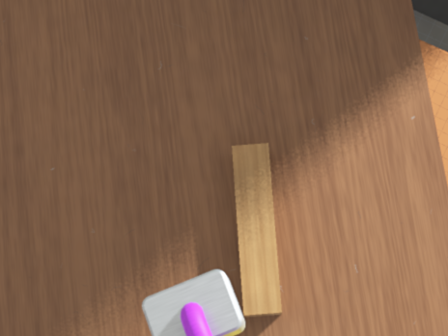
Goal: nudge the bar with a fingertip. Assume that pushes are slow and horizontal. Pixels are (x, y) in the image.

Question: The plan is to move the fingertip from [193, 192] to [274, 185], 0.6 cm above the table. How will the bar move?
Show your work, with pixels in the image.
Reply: In the image, it goes mostly right.
The center of mass is at [256, 229].
The push's line passes above the center of mass.
Pushing right, above the center of mass, turns it clockwise.
Answer: It slides, and turns clockwise by about 35° (seen from above).
